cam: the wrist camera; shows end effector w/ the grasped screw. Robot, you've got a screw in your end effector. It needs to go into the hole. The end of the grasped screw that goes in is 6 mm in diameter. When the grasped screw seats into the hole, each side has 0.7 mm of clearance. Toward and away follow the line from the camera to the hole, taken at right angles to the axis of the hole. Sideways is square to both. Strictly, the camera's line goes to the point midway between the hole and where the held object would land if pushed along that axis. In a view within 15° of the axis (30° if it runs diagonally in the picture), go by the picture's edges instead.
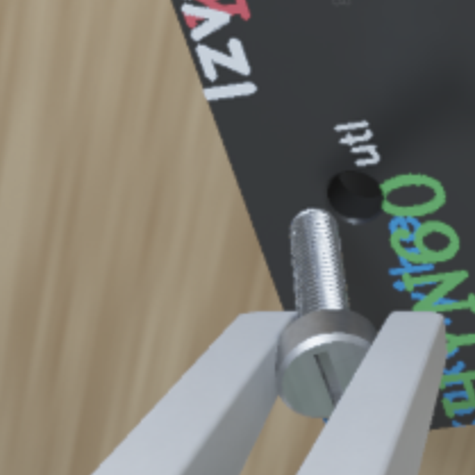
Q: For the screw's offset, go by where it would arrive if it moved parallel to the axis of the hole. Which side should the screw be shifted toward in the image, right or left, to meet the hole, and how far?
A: Right, 3 mm

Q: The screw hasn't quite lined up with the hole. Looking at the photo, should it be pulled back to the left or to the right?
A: It should be pulled back to the right.

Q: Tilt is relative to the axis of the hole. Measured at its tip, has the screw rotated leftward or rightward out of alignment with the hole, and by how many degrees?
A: Leftward, 18°

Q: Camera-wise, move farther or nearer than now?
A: Nearer
